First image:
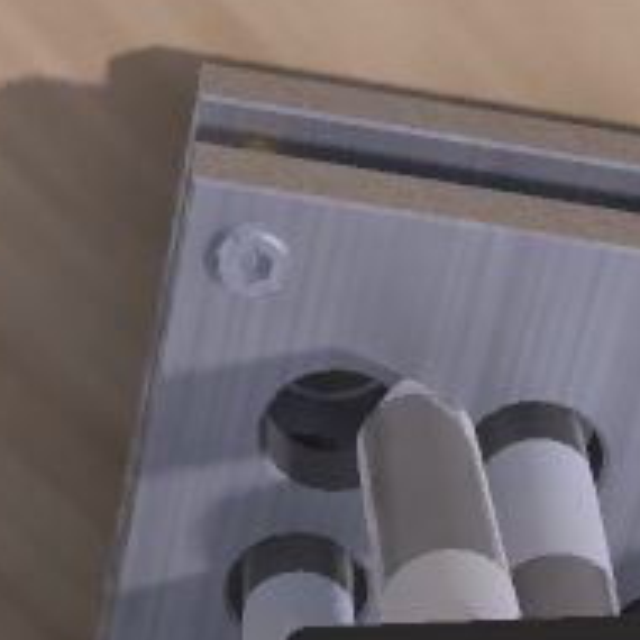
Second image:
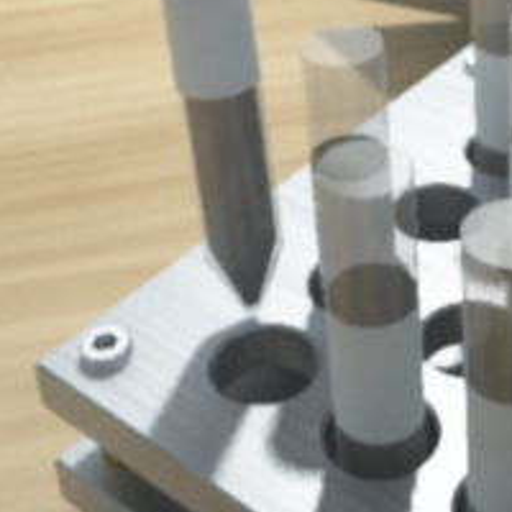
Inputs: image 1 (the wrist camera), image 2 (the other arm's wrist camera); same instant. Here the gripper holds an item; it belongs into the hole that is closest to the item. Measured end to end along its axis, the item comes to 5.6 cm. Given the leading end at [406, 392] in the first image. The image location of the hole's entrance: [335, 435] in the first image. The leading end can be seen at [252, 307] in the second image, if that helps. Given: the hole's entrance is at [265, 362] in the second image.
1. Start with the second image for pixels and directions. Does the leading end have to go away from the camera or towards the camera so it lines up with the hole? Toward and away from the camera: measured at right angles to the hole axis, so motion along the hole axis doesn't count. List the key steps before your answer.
The second image: leading end at [252, 307], hole at [265, 362]
The first image: leading end at [406, 392], hole at [335, 435]
Let g be the gap along the axis, d the offset away from the second image's camera, and s the offset to the right in the second image
s ≈ -0.7 mm
In the second image it looks 5.9 mm out along the axis: 0.73 g + 0.68 d = 5.9
In the first image it looks -3.0 mm out along the axis: 0.57 g - 0.47 d + 0.68 s = -3.0
Solving: g = 1.4 mm, d = 7.1 mm
=> Towards
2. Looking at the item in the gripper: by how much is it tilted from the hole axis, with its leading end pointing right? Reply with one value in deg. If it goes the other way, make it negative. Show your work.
Leading end at [252, 307]
30 mm back along its center line: [215, 62]
If it were straight, that would be at [225, 71]
The difference has a component of 9.1 px left
At about 9.99 px/mm, that's 9.1 / 9.99 = 0.9 mm
Its rear end leans asin(0.9 / 30) = 2° that way, so its leading end points right
=> +2
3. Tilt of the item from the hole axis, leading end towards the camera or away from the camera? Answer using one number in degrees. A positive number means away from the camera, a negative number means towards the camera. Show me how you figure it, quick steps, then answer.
Leading end at [252, 307]
30 mm back along its center line: [215, 62]
If it were straight, that would be at [225, 71]
The difference has a component of 11.8 px away from the camera
At about 5.01 px/mm, that's 11.8 / 5.01 = 2.4 mm
Its rear end leans asin(2.4 / 30) = 5° that way, so its leading end points towards the camera
=> -5
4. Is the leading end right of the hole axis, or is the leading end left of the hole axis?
Left
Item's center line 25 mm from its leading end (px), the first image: [442, 580]
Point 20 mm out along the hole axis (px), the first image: [342, 599]
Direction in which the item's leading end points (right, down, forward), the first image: [-0.05, -0.40, 0.91]
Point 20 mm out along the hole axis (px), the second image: [247, 207]
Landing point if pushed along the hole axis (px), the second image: [253, 317]
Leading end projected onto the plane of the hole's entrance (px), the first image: [405, 382]
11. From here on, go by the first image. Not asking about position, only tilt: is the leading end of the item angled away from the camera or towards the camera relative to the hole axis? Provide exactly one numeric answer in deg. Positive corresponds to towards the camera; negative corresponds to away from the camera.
-4
